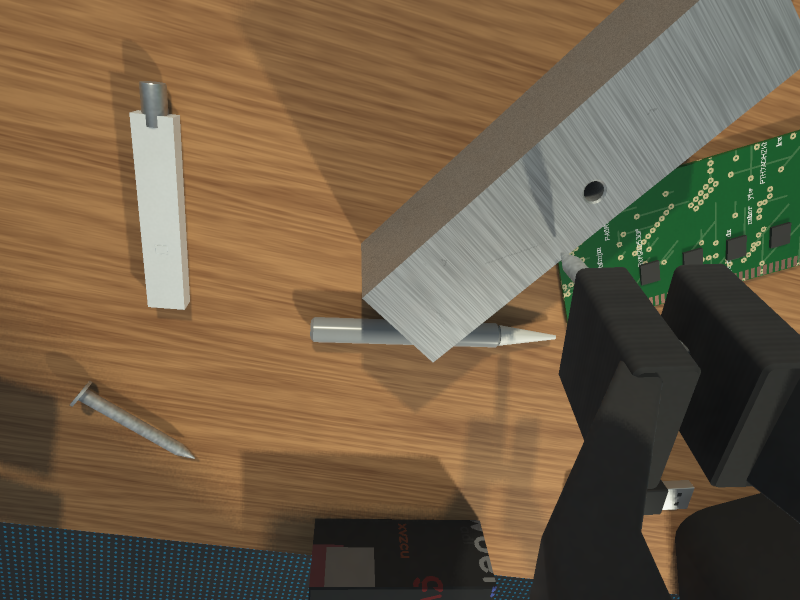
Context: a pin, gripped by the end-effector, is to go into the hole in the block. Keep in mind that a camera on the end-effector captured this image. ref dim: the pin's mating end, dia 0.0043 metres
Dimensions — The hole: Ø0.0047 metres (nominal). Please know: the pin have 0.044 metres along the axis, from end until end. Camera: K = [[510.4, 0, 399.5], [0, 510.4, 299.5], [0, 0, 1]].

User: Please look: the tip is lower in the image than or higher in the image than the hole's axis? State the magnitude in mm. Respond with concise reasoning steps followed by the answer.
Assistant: Tip at (561, 253), hole at (594, 191)
Gap along the axis ≈ 2.2 mm
Pushed straight in, it lands at (558, 249)
Its miss has a component of 58.2 px toward the bottom of the picture
Scale that way ≈ 4.24 px/mm
Offset = 58.2 / 4.24 = 13.7 mm
Answer: Lower, 13.7 mm
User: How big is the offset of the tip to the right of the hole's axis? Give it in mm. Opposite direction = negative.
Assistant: -6.4
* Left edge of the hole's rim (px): (584, 192)
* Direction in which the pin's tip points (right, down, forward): [-0.08, -0.48, 0.87]
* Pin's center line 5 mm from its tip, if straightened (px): (569, 261)
